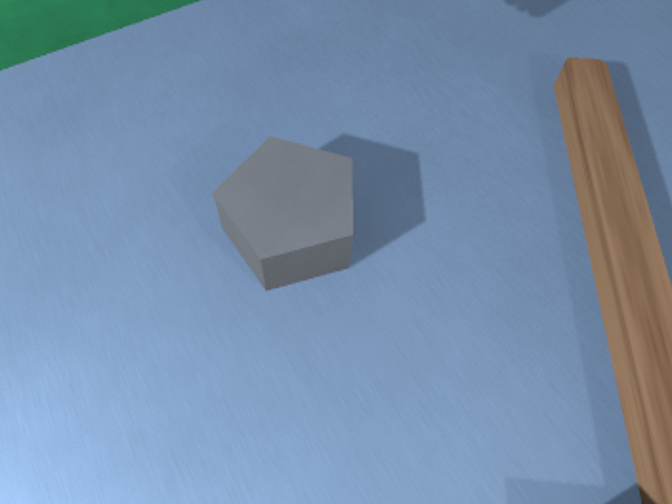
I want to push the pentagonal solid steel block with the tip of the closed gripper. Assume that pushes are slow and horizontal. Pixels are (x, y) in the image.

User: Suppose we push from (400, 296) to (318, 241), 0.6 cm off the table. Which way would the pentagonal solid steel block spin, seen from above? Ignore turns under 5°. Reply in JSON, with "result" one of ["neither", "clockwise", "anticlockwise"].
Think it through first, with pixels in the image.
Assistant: In the image, it goes mostly left.
The center of mass is at (290, 212). Projected to the push's height, it's at (291, 223).
The push's line passes through the center of mass.
Pushing left, through the center of mass, slides it with almost no turn.
Answer: {"result": "neither"}
